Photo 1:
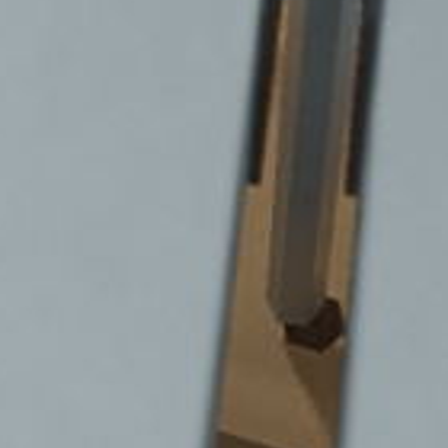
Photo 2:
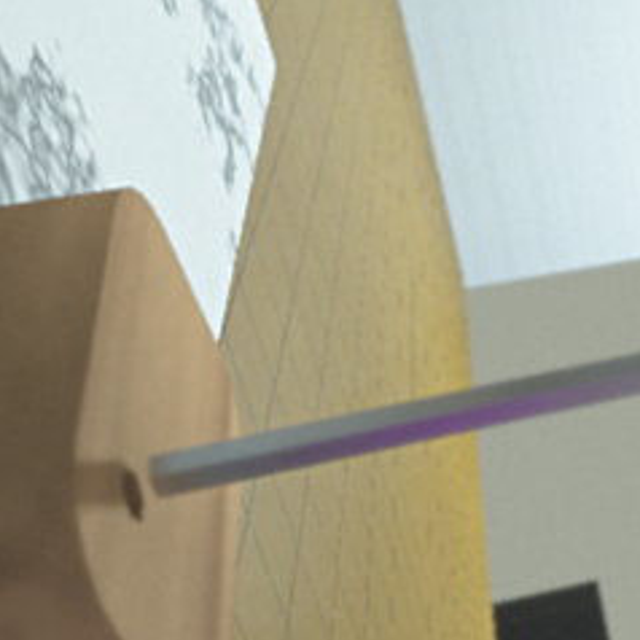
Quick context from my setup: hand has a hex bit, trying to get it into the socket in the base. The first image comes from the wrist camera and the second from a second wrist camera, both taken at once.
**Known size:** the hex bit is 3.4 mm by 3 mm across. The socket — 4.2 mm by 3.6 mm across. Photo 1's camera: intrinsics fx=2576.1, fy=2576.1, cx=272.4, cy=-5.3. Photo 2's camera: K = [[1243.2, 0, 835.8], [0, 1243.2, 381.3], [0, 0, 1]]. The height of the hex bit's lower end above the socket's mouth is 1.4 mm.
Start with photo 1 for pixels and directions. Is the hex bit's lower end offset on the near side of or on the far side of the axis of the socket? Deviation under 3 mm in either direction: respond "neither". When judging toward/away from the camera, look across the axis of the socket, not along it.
neither

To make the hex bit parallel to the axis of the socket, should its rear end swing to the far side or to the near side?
far side

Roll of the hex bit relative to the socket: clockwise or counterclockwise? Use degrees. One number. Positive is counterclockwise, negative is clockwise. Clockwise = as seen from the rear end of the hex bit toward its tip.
12
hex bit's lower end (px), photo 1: (295, 303)
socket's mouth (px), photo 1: (313, 321)
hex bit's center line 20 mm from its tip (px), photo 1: (311, 131)
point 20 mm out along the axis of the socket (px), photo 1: (335, 143)
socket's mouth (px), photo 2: (132, 494)
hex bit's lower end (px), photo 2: (156, 477)
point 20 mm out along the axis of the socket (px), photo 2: (437, 434)
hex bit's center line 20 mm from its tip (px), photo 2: (454, 413)
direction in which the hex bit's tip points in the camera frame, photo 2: [-0.96, 0.21, -0.20]
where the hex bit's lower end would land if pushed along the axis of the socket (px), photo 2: (134, 481)
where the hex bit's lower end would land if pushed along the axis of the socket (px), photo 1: (293, 313)
